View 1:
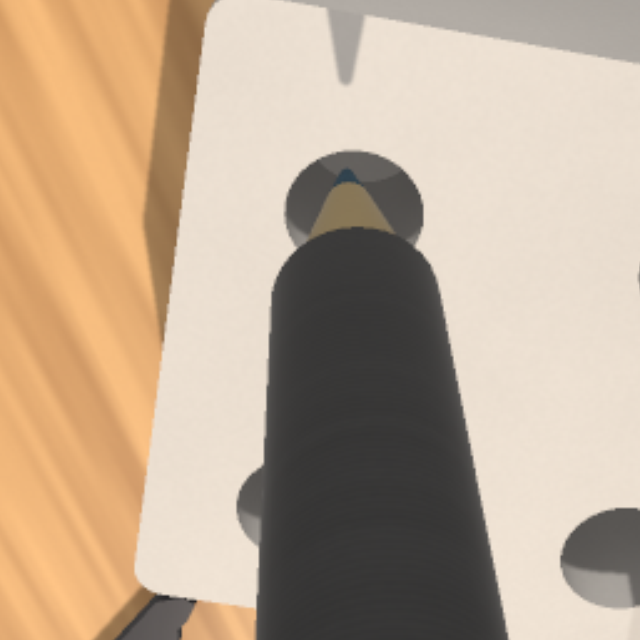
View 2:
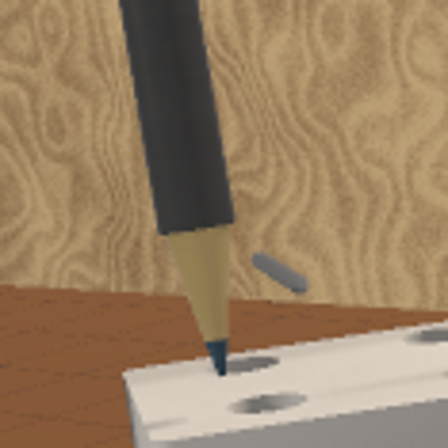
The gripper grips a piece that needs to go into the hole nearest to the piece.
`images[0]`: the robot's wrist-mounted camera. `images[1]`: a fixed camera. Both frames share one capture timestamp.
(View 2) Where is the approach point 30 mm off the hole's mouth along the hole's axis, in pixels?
(243, 232)

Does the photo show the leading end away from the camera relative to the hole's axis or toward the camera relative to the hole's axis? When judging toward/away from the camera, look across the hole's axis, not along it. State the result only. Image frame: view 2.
Toward

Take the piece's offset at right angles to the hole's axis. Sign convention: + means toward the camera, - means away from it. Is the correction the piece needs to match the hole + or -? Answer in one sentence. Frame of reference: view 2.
The correction is -.

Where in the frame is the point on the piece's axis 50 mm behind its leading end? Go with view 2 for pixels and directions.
(173, 88)

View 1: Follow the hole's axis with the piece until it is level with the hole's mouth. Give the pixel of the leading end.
(349, 149)

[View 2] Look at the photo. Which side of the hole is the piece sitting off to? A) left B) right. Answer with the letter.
A

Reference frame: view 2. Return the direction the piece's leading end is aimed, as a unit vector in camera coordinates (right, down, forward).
[0.17, 0.98, 0.04]

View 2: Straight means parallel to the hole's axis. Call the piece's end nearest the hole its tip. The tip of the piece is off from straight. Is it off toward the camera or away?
toward

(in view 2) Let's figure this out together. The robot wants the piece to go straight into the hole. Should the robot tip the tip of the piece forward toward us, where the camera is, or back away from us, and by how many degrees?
Back away from us, 5 degrees.

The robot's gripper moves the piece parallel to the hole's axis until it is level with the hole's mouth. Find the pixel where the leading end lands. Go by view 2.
(227, 411)

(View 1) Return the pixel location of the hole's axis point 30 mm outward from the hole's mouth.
(335, 371)

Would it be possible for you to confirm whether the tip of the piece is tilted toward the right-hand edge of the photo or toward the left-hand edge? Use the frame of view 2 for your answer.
It is tilted toward the right-hand edge.

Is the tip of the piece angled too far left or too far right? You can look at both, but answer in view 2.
Too far right

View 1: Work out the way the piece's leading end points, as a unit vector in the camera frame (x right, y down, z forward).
[-0.09, -0.36, 0.93]

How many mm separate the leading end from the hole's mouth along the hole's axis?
6 mm

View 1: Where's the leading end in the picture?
(346, 174)

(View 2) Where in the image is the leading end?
(222, 376)

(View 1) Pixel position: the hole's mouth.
(354, 214)

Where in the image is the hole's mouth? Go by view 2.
(267, 403)

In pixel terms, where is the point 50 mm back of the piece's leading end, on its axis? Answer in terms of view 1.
(370, 491)

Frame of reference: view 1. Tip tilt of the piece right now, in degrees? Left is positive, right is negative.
+5°

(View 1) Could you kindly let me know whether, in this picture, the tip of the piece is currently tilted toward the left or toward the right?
The tip is tilted toward the left.
